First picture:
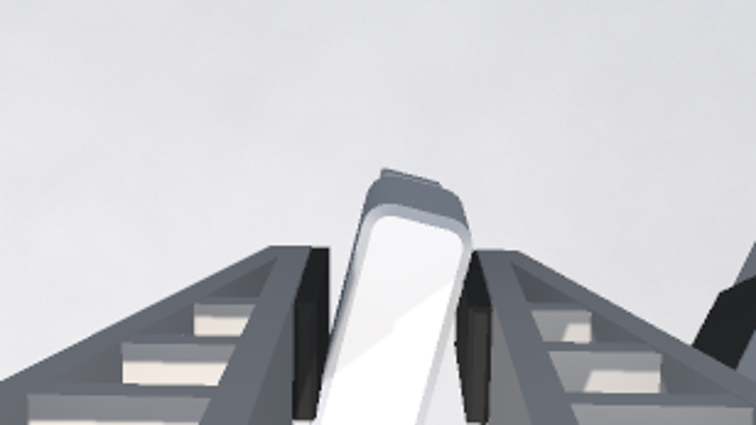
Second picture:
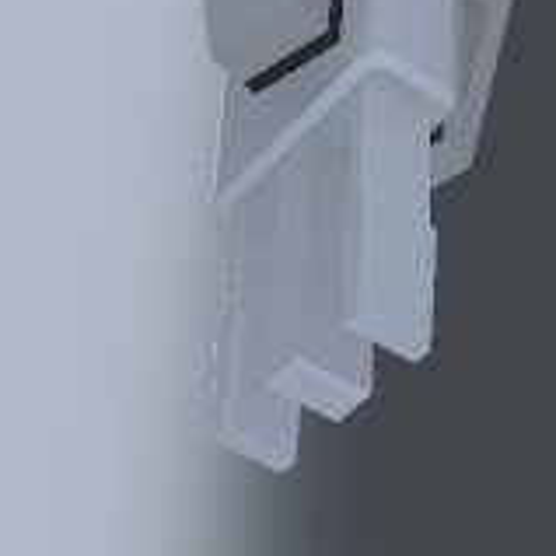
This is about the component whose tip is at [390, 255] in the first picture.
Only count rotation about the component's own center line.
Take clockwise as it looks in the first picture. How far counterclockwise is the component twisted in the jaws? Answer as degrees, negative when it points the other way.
-14
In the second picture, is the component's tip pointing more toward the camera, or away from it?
toward
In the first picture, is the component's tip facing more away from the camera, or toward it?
away
